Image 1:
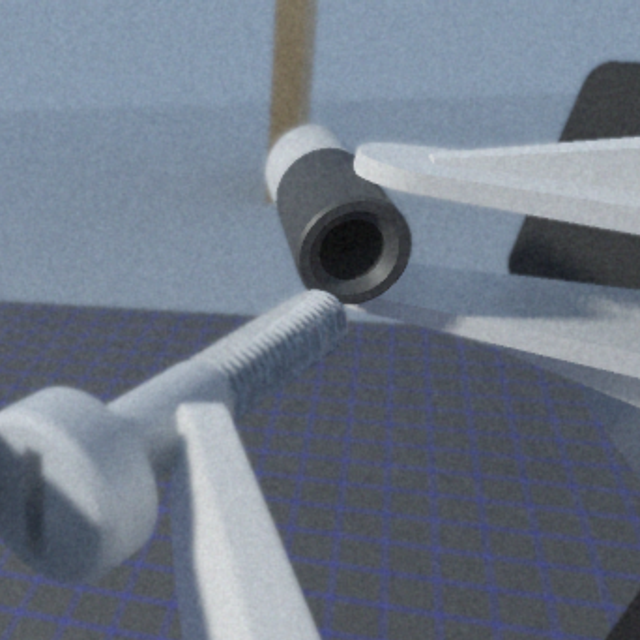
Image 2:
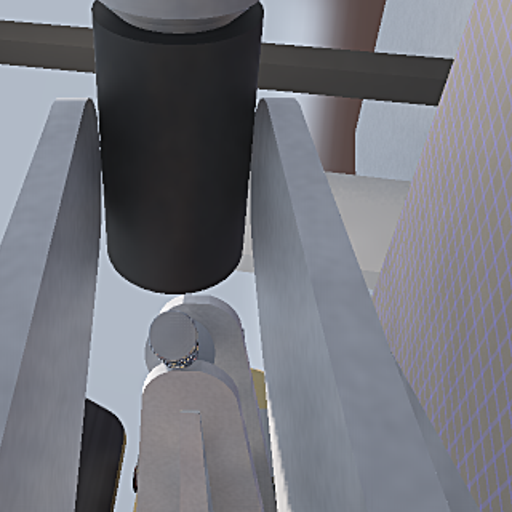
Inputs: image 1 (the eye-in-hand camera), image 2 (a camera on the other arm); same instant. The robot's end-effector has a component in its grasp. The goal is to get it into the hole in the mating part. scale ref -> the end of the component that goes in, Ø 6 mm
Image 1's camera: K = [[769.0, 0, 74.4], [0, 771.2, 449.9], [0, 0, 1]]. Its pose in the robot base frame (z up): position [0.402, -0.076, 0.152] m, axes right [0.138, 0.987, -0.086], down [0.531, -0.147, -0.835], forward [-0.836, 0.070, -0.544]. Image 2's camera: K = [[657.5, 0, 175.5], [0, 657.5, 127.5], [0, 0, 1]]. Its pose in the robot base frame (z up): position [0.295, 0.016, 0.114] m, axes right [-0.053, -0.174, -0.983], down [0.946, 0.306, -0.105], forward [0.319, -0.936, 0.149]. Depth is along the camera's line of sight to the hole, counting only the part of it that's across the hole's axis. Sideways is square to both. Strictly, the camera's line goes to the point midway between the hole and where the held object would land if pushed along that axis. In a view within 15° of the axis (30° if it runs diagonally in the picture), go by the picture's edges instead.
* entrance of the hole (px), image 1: (353, 254)
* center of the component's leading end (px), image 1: (318, 321)
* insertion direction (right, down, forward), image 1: [0.12, -0.55, 0.83]
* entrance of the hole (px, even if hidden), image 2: (175, 246)
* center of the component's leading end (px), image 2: (172, 335)
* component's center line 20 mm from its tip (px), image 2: (177, 347)
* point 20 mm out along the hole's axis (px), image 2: (173, 383)
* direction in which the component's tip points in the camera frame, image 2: [-0.03, -0.38, -0.92]
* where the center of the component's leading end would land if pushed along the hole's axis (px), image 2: (174, 198)
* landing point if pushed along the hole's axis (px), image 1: (291, 245)

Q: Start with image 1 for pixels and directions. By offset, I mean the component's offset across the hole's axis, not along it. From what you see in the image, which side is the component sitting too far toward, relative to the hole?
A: The left

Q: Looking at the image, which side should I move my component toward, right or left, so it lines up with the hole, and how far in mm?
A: Right, 5 mm

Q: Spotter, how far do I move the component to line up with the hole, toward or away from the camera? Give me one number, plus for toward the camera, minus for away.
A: -4 mm

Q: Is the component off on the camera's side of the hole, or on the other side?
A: the camera's side

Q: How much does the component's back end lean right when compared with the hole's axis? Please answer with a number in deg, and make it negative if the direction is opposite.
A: -28

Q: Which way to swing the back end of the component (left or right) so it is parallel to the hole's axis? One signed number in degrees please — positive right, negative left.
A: +28

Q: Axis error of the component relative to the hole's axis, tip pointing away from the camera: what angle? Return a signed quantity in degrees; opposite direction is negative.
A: +20

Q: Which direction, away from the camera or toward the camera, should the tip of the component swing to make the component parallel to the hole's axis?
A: toward

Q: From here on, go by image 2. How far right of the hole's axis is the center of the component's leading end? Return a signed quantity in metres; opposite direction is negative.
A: 0.000
